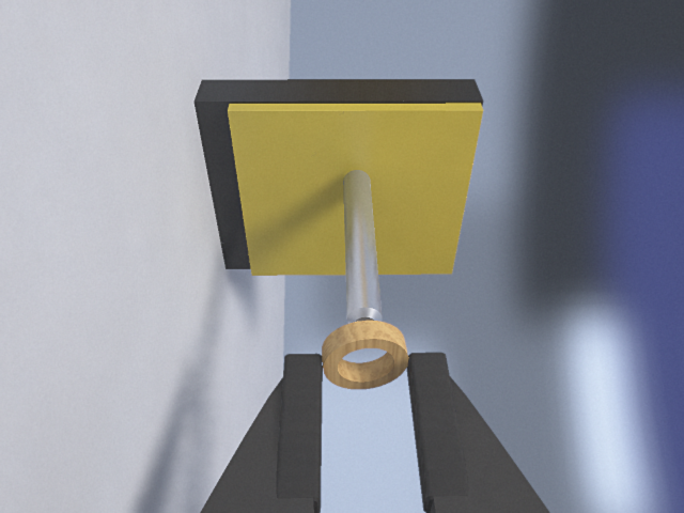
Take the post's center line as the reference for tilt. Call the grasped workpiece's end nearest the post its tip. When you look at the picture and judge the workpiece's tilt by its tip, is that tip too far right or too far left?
The tip is too far left.
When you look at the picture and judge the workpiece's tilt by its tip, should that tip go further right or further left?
The tip should go further right.
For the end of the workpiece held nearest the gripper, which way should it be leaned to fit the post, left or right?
left
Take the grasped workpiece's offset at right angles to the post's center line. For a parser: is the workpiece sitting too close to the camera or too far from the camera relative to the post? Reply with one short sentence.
It is too close to the camera.
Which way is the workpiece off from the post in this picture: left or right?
left
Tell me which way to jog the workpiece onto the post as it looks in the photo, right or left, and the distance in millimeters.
Right, 1 millimeter
